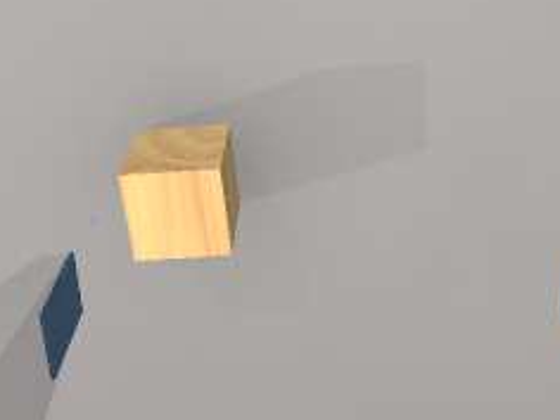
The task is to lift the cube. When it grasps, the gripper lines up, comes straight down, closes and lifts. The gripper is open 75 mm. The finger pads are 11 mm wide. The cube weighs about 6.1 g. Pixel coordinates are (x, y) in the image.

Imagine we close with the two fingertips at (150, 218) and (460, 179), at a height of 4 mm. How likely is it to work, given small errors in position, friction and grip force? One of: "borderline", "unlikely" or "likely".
borderline
